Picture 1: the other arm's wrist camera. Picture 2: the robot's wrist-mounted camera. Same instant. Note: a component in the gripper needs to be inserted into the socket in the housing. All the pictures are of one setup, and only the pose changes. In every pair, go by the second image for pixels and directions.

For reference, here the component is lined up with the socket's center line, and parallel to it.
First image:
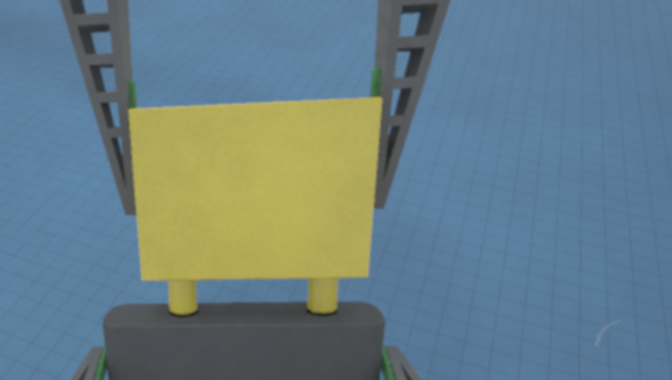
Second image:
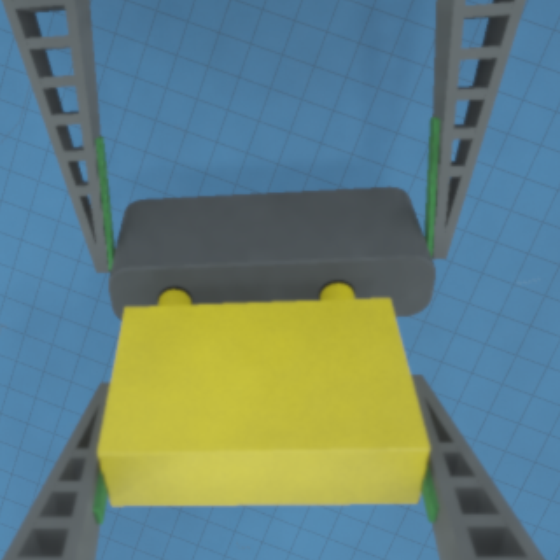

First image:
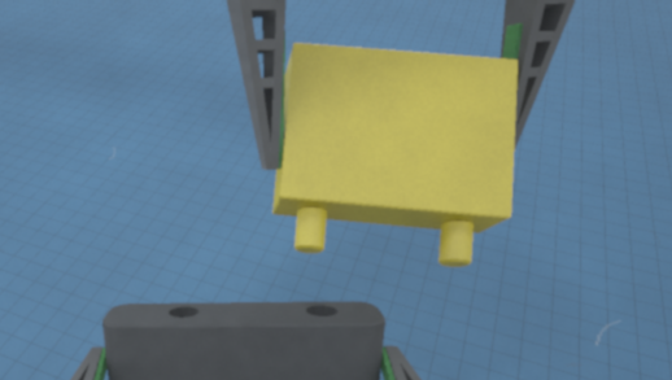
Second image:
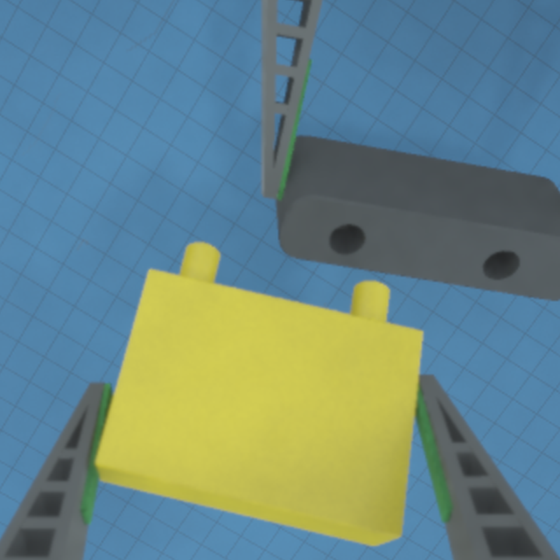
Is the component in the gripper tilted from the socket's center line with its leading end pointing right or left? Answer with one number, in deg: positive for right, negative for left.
18
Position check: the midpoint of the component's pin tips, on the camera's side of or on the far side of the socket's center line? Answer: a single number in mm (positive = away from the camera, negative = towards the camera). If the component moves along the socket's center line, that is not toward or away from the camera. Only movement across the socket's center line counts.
-15.0
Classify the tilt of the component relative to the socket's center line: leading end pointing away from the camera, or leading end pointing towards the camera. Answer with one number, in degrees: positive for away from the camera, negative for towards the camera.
-22
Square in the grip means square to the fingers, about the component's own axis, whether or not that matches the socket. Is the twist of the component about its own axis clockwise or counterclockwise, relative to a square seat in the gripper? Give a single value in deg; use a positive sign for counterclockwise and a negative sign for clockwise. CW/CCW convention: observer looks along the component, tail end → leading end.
-9
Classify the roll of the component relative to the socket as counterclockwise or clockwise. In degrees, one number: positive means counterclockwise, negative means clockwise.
2

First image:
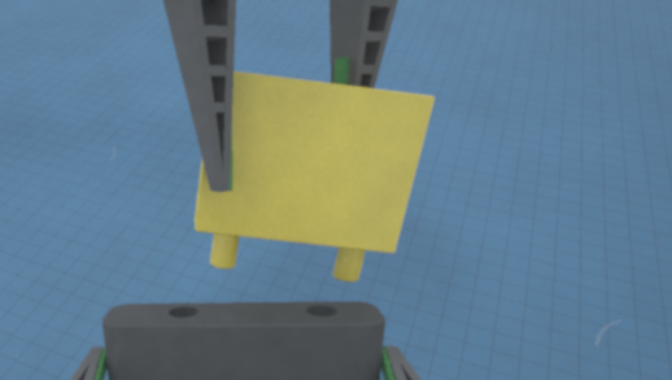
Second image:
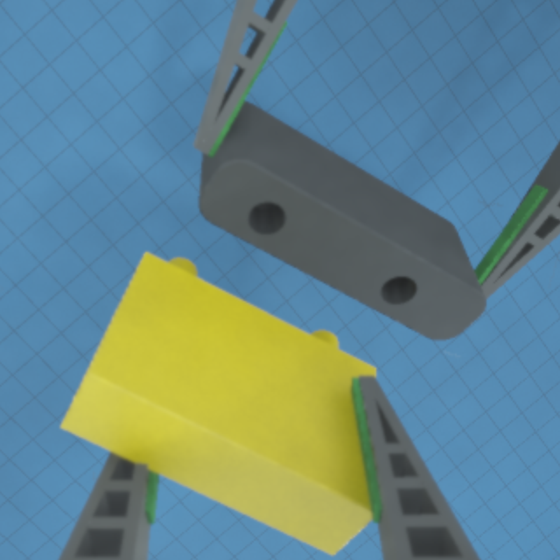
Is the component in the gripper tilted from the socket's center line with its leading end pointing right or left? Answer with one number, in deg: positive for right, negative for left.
7
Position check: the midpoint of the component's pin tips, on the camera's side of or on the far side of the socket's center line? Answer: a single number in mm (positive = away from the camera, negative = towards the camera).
8.3
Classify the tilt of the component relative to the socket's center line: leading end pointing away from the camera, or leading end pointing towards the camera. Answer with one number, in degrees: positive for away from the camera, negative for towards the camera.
5
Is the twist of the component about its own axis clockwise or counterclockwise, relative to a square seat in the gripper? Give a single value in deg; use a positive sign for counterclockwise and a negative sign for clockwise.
-30
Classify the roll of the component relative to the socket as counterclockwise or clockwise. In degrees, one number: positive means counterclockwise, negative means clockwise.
6
